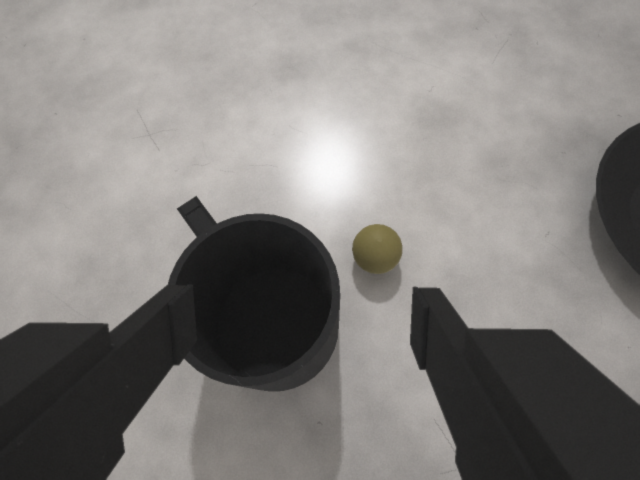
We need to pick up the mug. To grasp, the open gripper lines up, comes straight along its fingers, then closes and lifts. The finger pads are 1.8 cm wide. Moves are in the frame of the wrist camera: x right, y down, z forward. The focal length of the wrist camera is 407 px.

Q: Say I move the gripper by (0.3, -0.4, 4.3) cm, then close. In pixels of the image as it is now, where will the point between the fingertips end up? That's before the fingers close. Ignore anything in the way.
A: (313, 284)

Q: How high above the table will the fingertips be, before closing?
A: 9.1 cm

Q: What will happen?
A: The fingers miss it, and close on air.
